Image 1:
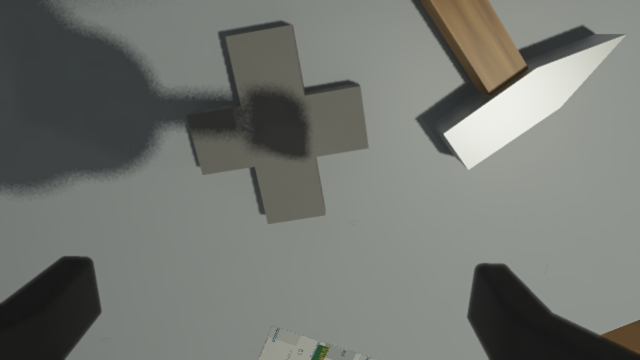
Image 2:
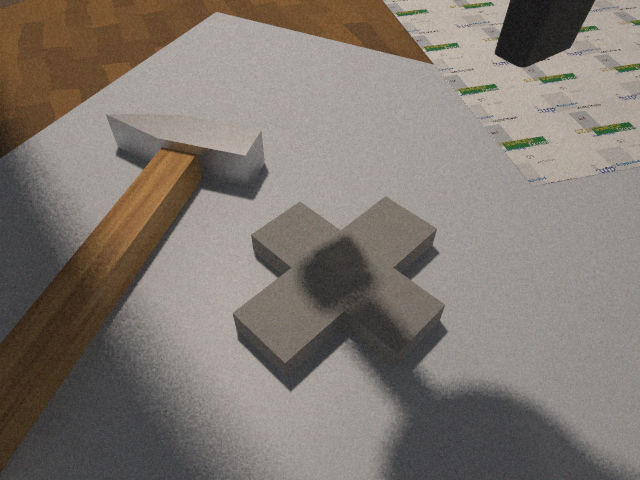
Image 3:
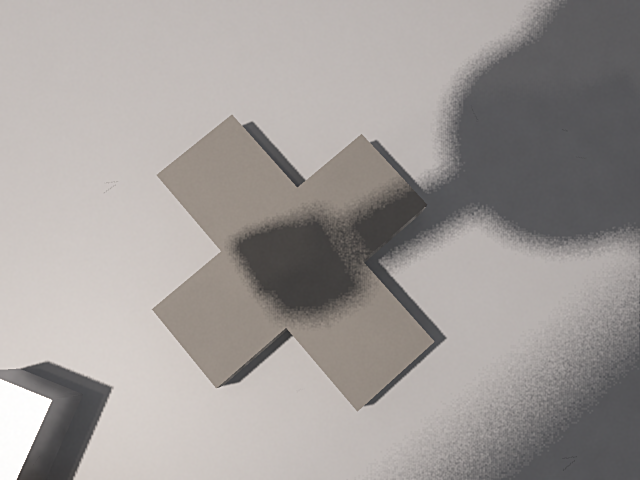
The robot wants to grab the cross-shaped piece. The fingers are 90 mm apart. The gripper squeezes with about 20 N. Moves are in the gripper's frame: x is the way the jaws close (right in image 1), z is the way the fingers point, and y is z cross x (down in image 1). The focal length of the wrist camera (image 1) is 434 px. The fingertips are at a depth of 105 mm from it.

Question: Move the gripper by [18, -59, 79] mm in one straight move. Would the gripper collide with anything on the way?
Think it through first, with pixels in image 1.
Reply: Path of the gripper's tip: [284, 290] to [348, 32]
Height above the table: 114 mm to 35 mm
Nothing is in the way.
Answer: No.

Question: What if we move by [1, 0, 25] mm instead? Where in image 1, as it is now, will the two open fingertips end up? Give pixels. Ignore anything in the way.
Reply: [142, 239] and [446, 244]

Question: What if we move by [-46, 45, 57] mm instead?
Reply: [68, 300] and [294, 304]
